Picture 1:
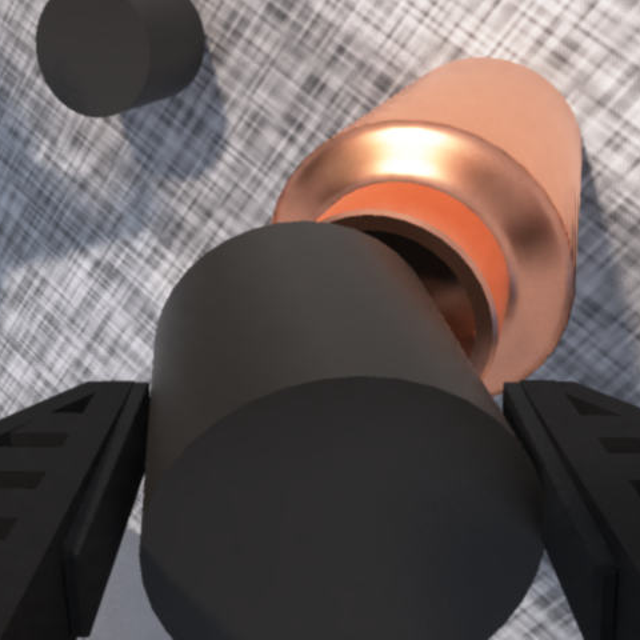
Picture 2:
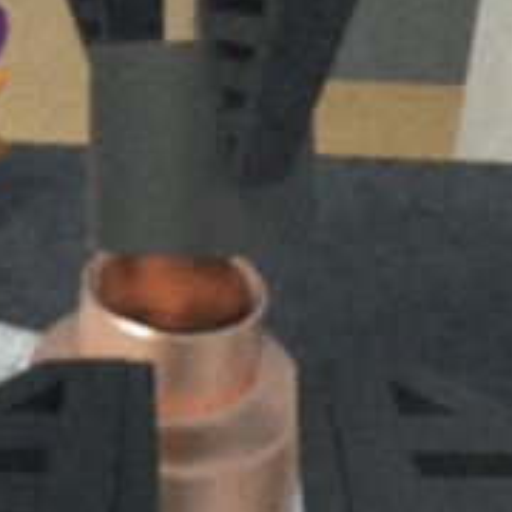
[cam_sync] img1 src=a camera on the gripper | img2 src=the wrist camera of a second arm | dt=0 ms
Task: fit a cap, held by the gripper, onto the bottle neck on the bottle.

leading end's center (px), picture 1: (295, 350)
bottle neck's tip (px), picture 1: (378, 318)
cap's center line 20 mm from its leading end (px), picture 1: (323, 465)
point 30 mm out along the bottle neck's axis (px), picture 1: (301, 447)
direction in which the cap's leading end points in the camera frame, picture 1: [-0.04, -0.32, 0.95]
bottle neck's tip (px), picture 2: (174, 281)
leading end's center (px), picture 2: (201, 249)
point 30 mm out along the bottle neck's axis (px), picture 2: (188, 113)
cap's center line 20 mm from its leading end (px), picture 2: (200, 117)
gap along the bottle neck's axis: 10.7 mm
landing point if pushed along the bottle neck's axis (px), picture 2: (195, 308)
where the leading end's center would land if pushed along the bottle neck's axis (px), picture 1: (322, 314)
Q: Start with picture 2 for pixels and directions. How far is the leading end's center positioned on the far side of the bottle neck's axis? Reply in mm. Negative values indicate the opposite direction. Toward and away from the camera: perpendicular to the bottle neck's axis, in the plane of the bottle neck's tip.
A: -6.6
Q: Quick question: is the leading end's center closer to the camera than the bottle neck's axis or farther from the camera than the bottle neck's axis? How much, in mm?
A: 6.6 mm closer
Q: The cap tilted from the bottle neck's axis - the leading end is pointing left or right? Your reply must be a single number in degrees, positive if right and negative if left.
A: 6
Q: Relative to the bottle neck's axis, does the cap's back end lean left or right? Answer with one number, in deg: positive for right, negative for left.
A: -6
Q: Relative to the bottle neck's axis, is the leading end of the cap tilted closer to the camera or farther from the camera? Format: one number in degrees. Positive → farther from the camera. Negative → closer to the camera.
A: -28
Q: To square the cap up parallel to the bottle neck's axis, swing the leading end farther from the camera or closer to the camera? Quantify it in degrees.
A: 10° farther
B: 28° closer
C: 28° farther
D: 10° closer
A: C
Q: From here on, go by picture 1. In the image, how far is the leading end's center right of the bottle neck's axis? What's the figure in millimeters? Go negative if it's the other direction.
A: -7.6
